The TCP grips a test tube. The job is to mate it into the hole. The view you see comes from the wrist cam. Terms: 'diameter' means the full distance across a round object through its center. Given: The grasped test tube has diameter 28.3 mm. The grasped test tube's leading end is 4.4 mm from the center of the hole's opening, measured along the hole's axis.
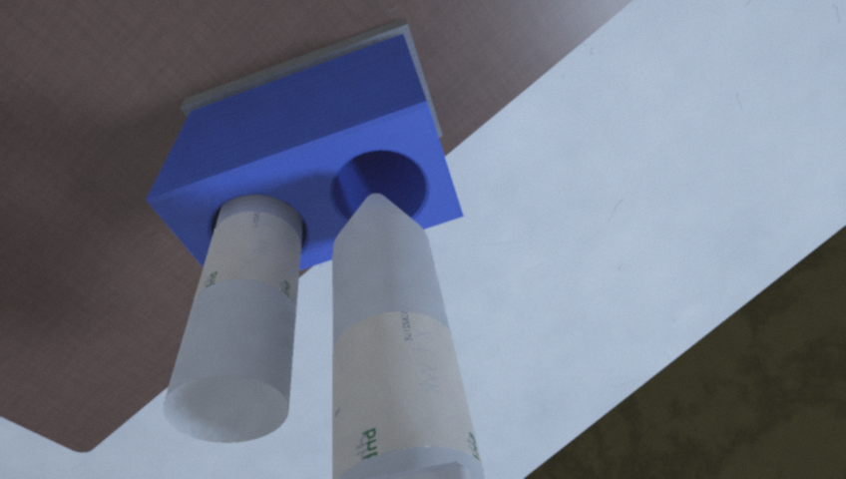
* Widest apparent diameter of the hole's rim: 94 px
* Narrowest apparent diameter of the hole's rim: 78 px
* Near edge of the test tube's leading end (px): [374, 193]
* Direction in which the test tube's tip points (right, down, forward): [-0.14, -0.63, 0.77]

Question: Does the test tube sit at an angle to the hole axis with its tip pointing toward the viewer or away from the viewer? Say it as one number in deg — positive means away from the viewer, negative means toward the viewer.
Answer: 0
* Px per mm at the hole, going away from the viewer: 2.5
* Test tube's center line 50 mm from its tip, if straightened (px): [389, 315]
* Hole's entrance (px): [380, 193]
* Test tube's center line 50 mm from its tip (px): [389, 315]
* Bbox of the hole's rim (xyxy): [332, 151, 426, 230]

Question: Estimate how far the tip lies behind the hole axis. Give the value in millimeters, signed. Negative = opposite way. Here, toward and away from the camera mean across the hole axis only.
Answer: 0
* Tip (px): [375, 202]
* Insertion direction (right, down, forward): [-0.14, -0.63, 0.77]
